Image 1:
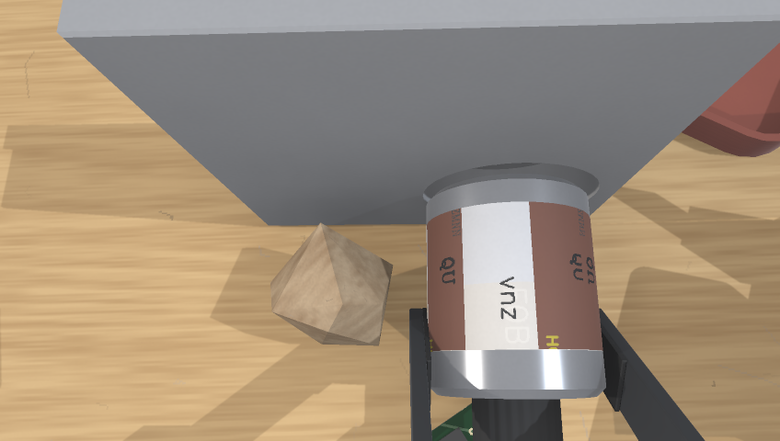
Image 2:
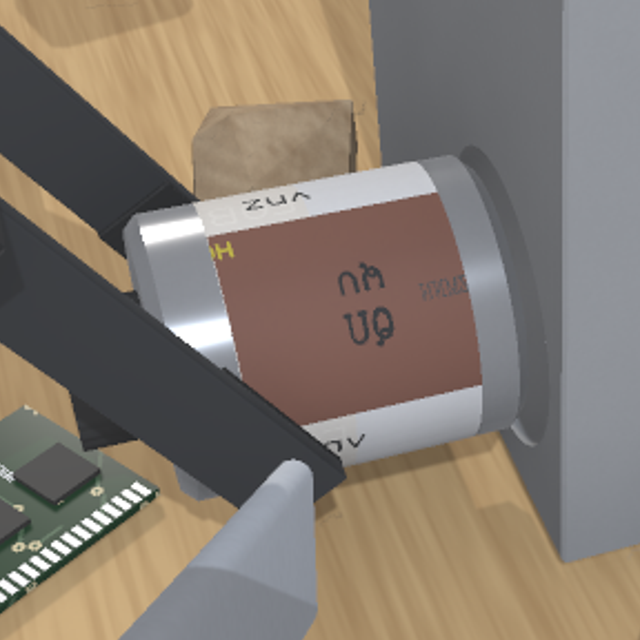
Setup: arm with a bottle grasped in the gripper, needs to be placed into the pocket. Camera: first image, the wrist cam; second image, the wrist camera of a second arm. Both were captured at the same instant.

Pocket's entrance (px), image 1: (508, 194)
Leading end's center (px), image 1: (504, 198)
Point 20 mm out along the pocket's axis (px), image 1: (512, 266)
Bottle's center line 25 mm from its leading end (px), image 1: (509, 290)
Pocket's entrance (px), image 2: (498, 296)
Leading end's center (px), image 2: (487, 290)
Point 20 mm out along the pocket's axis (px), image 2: (371, 323)
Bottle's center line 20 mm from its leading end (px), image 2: (360, 317)
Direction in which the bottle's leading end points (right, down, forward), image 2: [0.94, -0.21, 0.27]
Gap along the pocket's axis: 1.3 mm
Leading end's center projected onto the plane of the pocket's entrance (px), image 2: (496, 288)
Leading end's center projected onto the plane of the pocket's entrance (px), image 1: (504, 194)
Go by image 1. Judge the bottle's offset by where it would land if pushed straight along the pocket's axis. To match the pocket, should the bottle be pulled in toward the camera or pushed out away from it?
Pushed out
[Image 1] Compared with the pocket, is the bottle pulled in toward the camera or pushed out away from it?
Pulled in
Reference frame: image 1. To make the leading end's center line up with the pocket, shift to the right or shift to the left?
Right
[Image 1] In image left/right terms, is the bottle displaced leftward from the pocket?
Yes
